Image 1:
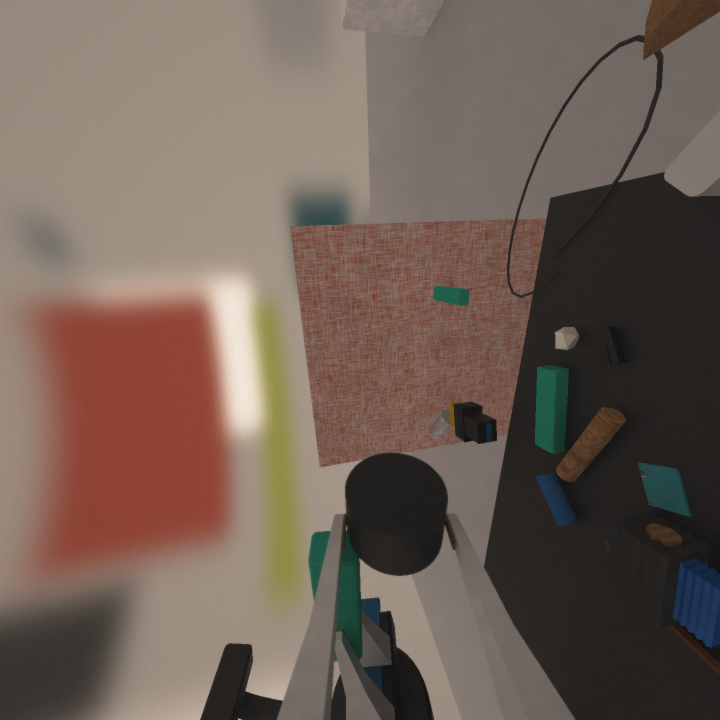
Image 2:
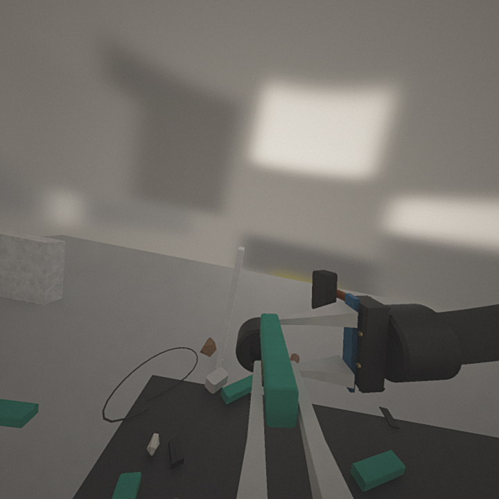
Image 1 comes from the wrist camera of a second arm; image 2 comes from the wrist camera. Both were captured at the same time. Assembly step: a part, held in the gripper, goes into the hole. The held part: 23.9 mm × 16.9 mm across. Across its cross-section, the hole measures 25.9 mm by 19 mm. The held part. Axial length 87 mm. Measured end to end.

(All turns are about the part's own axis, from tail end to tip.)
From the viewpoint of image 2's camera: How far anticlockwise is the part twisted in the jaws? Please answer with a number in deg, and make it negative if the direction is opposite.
-2.1
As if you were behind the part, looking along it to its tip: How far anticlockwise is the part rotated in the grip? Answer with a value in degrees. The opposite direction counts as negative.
-2.1
